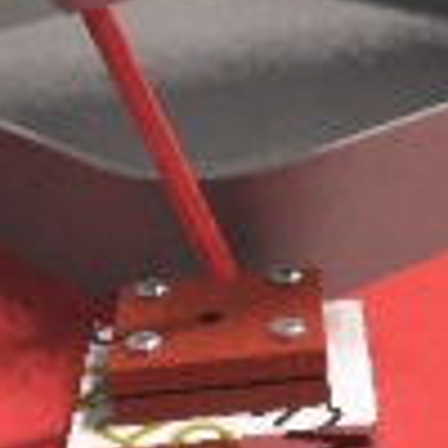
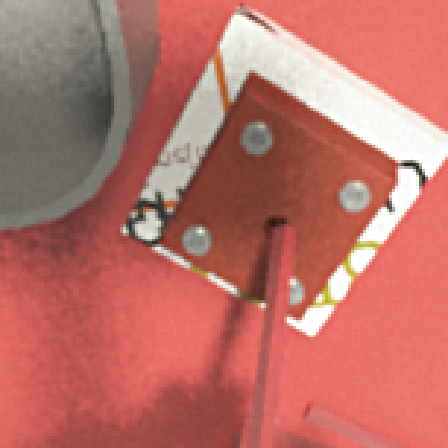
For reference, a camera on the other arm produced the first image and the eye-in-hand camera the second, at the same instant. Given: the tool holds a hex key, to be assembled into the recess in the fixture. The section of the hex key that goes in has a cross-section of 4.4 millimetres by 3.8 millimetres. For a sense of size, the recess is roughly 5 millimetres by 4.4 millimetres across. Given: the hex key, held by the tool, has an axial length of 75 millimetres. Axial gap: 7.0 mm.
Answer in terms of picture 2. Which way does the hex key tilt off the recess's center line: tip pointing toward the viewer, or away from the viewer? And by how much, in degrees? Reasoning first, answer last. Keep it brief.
Tip at [285, 232]
30 mm back along its center line: [268, 373]
If it were straight, that would be at [270, 328]
The difference has a component of 49.8 px away from the viewer
At about 5.54 px/mm, that's 49.8 / 5.54 = 9.0 mm
Its tail end leans asin(9.0 / 30) = 17° that way, so its tip points toward the viewer
Answer: toward, 17 degrees
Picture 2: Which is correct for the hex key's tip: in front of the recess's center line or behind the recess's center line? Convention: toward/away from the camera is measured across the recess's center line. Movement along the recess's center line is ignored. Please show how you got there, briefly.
Picture 2: tip at [285, 232], recess at [276, 227]
Picture 1: tip at [224, 276], recess at [207, 318]
Let g be the gap along the axis, d the offset away from picture 2's camera, and s the offset to the right in picture 2
s ≈ 1.7 mm
In picture 2 it looks 0.5 mm out along the axis: 0.46 g + 0.89 d - 0.01 s = 0.5
In picture 1 it looks 6.1 mm out along the axis: 0.91 g - 0.12 d - 0.4 s = 6.1
Solving: g = 7.0 mm, d = -3.1 mm
Answer: in front
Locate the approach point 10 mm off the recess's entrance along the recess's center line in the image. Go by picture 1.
[199, 259]
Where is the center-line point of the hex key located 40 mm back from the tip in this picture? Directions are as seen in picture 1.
[116, 52]
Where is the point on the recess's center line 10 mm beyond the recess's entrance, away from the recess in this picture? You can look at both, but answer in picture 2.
[271, 255]
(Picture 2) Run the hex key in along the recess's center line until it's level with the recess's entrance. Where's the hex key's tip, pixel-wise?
[288, 213]
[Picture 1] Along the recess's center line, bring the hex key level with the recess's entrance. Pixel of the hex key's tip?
[229, 317]
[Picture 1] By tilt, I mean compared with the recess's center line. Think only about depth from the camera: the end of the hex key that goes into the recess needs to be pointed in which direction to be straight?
Toward the camera
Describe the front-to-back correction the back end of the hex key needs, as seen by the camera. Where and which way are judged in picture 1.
Leaning away from the camera
